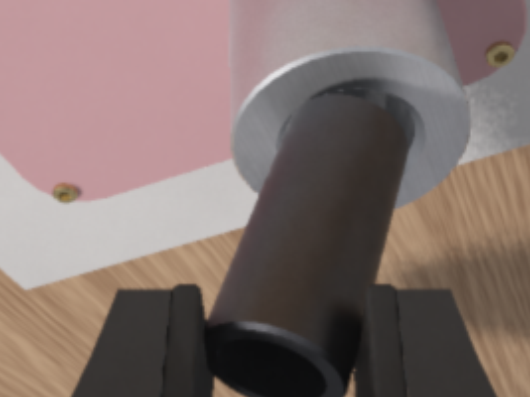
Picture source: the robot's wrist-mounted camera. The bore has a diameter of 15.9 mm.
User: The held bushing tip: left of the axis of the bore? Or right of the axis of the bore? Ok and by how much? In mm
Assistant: Left, 0.4 mm

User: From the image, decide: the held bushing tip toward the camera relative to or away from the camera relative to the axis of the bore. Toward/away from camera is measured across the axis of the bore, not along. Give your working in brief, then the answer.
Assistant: Leading end at (347, 142), bore at (350, 144)
Gap along the axis ≈ 3.5 mm
Pushed straight in, it lands at (344, 121)
Its miss has a component of 24.5 px toward the camera
Scale that way ≈ 5.98 px/mm
Offset = 24.5 / 5.98 = 4.1 mm
=> Toward

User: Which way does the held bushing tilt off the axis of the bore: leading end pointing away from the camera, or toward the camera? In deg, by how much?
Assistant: Away, 4°

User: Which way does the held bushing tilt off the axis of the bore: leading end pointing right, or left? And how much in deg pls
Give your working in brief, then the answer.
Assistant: Leading end at (347, 142)
30 mm back along its center line: (271, 369)
If it were straight, that would be at (382, 381)
The difference has a component of 107.7 px left
At about 11.25 px/mm, that's 107.7 / 11.25 = 9.6 mm
Its tail end leans asin(9.6 / 30) = 19° that way, so its leading end points right
=> Right, 19°
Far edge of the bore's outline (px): (357, 187)
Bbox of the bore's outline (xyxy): [285, 95, 416, 188]
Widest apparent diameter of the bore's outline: 132 px
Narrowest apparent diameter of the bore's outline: 92 px
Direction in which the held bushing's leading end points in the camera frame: [0.28, -0.71, 0.65]
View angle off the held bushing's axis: 45°
